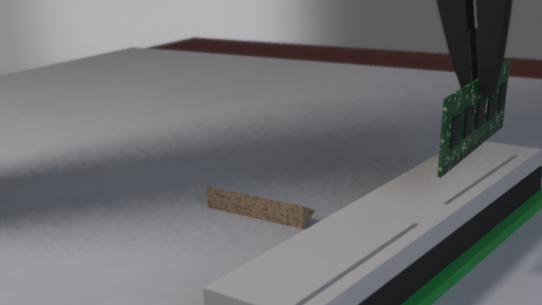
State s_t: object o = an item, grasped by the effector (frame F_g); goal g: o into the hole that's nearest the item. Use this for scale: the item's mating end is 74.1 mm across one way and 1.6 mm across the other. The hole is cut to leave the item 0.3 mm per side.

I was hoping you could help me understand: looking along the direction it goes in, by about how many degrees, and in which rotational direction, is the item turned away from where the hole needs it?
5° counterclockwise
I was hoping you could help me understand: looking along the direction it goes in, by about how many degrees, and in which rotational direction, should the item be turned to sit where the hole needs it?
5° clockwise
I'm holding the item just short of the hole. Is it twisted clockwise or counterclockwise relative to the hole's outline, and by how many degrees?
Counterclockwise, 5 degrees.
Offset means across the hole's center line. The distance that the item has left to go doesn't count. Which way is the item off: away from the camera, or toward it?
toward
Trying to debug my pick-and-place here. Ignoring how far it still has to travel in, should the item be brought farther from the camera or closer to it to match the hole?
Farther
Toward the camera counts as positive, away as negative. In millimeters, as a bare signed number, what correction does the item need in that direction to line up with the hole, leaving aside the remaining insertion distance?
-11.1
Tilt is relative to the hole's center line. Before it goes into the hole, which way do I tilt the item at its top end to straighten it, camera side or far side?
Far side
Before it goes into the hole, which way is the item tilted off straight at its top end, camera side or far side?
Camera side
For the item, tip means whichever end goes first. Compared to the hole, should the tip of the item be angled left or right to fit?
Right.
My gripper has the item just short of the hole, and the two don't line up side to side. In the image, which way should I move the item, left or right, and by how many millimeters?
Right, 5.0 mm
